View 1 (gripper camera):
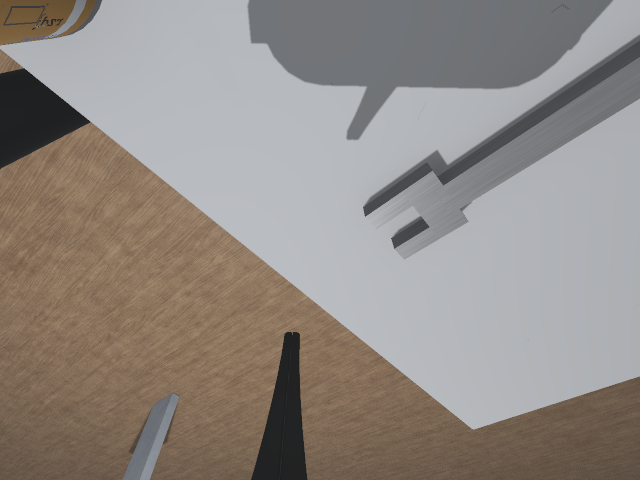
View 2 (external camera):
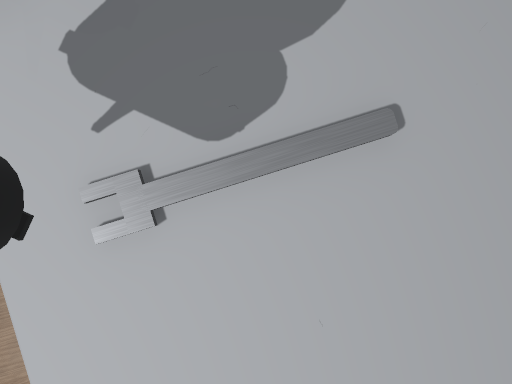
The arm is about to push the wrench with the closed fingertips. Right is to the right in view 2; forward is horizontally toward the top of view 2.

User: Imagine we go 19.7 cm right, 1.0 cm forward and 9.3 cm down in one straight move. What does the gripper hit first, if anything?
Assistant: The wrench
